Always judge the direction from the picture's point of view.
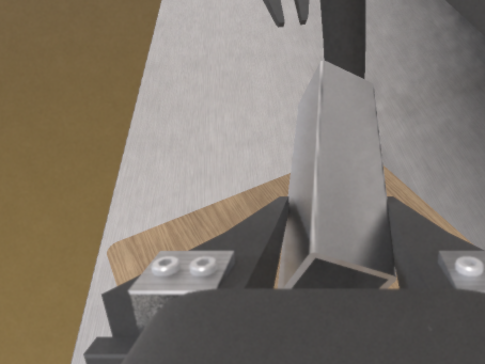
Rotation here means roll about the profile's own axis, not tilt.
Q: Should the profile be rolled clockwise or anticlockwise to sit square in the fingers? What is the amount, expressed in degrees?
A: 27 degrees anticlockwise
